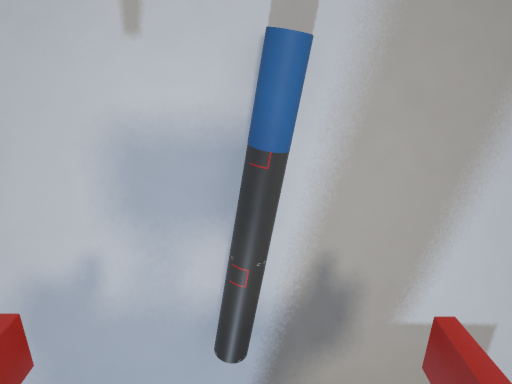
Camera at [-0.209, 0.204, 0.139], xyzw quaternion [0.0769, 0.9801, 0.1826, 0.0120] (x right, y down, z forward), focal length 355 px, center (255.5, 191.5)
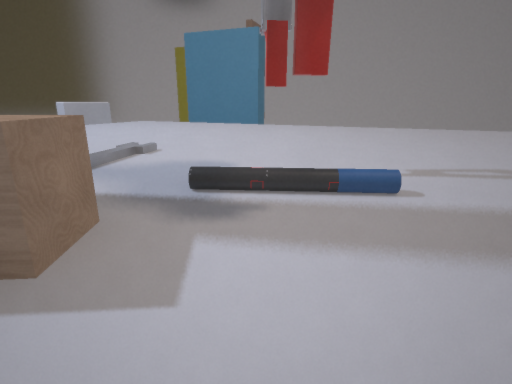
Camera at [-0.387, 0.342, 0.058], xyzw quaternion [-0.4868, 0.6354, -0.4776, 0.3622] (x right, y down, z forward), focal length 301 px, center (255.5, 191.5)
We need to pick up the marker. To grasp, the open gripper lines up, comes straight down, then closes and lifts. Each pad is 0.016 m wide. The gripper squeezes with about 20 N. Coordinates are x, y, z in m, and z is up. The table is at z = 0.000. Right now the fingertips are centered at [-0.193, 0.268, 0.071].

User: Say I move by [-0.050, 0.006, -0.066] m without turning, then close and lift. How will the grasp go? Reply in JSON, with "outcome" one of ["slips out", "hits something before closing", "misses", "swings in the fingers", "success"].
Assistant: {"outcome": "hits something before closing"}
